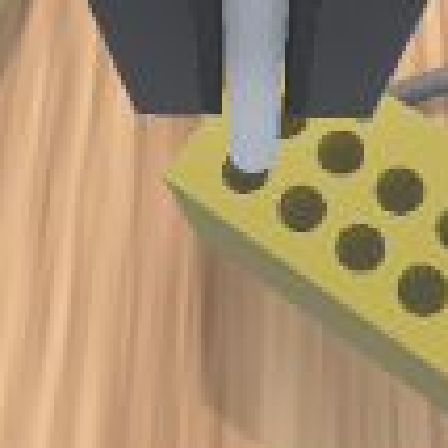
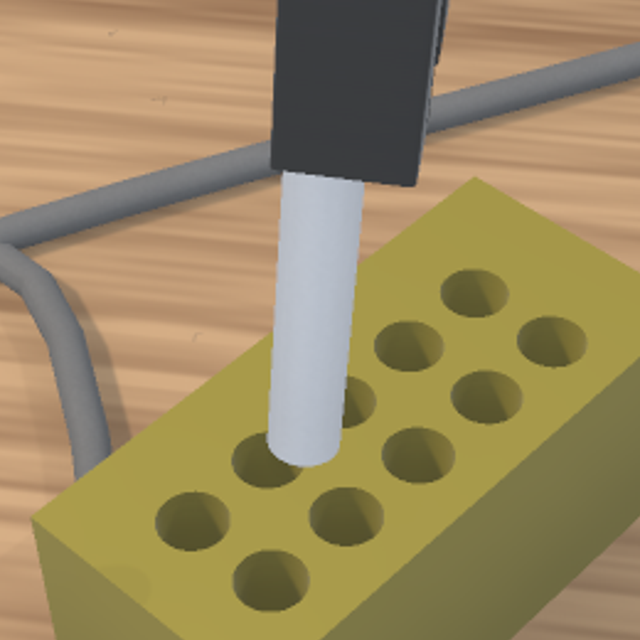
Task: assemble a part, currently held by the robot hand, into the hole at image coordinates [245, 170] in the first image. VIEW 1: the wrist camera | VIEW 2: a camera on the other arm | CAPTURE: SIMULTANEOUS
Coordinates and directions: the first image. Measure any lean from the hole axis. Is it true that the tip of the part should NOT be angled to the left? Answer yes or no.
yes
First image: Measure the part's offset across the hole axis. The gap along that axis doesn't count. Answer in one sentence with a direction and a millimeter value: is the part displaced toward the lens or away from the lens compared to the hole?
It is displaced 4.4 mm toward the lens.
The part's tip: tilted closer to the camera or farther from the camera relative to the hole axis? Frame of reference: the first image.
farther
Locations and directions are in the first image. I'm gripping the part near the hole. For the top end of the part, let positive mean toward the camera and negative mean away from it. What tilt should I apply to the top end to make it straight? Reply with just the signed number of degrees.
-5
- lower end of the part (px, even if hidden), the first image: [252, 151]
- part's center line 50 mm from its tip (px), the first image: [254, 30]
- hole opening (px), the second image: [270, 580]
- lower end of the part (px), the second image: [303, 447]
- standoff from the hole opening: 19.4 mm
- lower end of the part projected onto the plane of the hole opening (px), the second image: [305, 558]
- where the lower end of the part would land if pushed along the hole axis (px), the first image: [264, 188]
